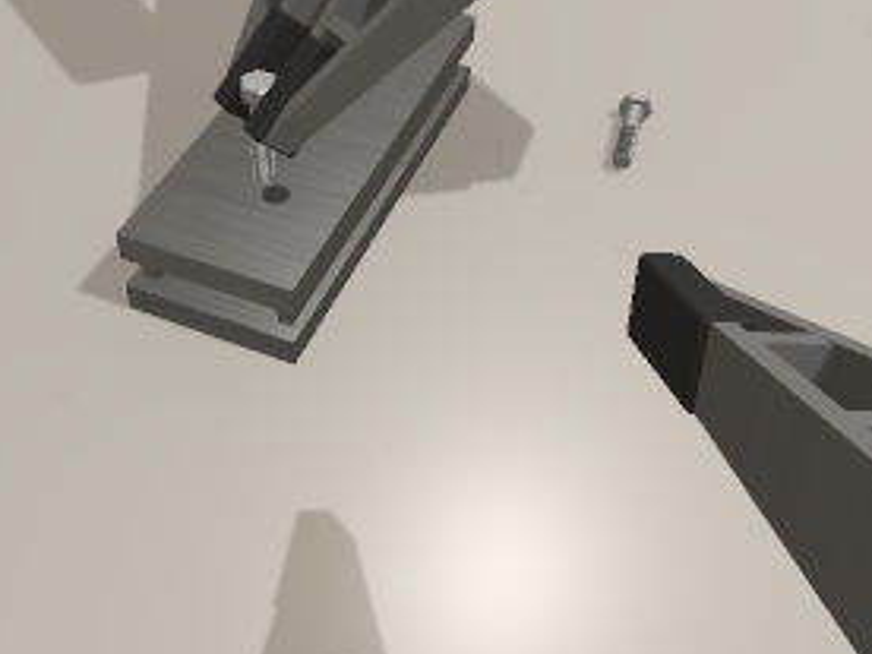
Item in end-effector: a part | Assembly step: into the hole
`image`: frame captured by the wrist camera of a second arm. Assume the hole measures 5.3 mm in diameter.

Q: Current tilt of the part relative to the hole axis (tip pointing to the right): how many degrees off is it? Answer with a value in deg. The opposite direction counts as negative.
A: 0.1

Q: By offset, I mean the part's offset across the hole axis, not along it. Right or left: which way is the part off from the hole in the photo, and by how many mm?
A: Left, 2.0 mm

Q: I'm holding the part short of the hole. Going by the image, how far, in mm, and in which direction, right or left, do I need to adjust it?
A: 2.0 mm, right

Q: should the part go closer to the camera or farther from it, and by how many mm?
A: closer to the camera, 3.6 mm

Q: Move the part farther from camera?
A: No

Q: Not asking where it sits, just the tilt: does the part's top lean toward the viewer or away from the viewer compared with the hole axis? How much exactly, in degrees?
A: Toward, 0.1 degrees
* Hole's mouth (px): x=275, y=194
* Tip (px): x=264, y=177
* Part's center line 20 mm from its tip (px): x=258, y=87
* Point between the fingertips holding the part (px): x=251, y=128
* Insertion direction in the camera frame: [0.00, 0.66, 0.75]
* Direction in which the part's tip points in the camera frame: [0.01, 0.66, 0.75]
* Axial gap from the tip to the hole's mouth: 1.2 mm
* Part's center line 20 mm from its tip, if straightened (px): x=259, y=86
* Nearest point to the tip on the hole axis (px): x=275, y=189
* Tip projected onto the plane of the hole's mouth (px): x=264, y=182
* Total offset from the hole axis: 4.2 mm
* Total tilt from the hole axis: 0.2 degrees
